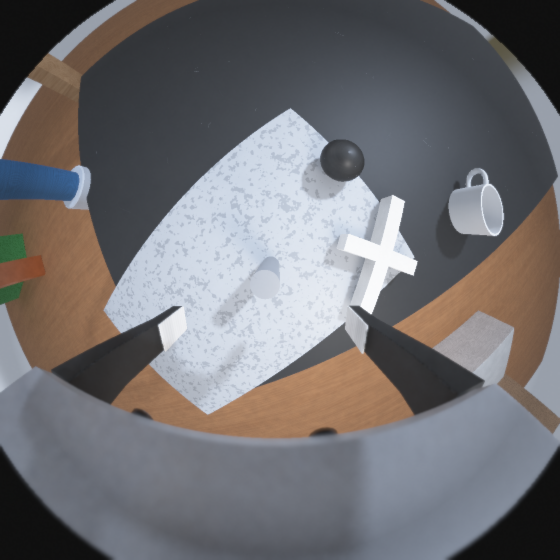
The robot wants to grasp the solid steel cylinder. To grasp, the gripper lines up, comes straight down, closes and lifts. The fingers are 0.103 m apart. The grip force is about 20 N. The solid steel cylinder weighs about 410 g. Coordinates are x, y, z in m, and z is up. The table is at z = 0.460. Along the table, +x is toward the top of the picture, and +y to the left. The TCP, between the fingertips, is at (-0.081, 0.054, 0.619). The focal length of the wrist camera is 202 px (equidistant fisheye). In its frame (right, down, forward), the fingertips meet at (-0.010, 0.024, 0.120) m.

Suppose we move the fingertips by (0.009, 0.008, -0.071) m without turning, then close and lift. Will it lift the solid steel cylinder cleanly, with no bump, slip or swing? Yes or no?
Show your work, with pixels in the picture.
Open fingertips: (207, 280) and (314, 279)
Their height above the table: 0.087 m
Way in: clear.
The fingers overlap it by 0.030 m from their tips.
Width at the pads: 0.025 m
Once gripped, the pads press on it head-on.
Weight: about 410 g
Center of mass: (268, 272), 0.003 m horizontally from the middle of where it's gripped
The pads can hold that.
Answer: Yes

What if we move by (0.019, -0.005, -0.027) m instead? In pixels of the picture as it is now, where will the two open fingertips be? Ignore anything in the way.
(203, 280) and (343, 279)

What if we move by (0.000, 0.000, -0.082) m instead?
(219, 287) and (320, 286)

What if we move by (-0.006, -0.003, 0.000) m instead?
(191, 326) and (349, 326)

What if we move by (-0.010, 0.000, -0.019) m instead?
(197, 320) and (336, 320)
